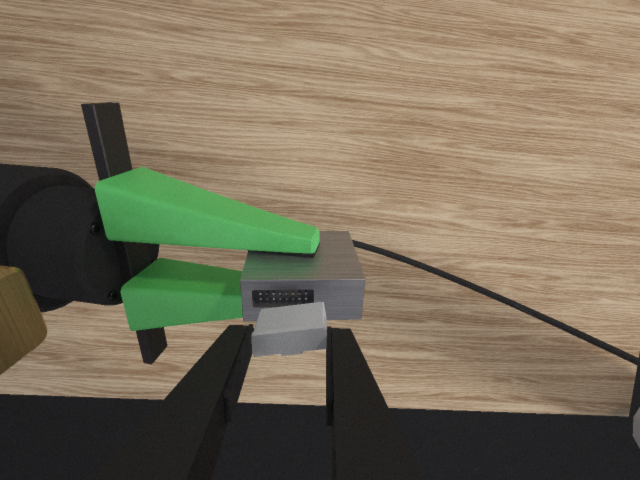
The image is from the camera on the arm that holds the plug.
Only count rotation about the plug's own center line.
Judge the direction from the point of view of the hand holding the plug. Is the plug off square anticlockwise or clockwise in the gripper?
Anticlockwise
